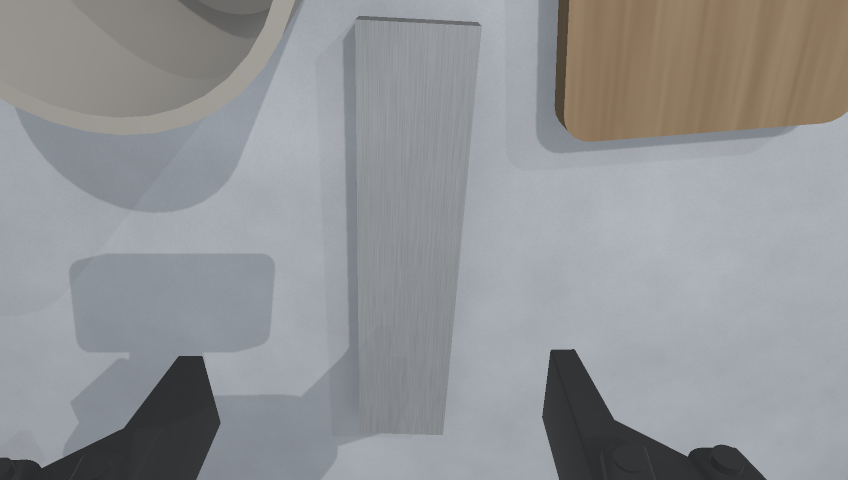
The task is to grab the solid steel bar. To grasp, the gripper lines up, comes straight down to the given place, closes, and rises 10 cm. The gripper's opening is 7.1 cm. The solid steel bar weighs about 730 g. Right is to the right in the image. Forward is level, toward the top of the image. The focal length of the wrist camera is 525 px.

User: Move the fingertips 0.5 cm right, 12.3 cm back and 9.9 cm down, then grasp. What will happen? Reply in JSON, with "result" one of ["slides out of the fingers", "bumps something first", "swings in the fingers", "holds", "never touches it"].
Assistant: {"result": "swings in the fingers"}
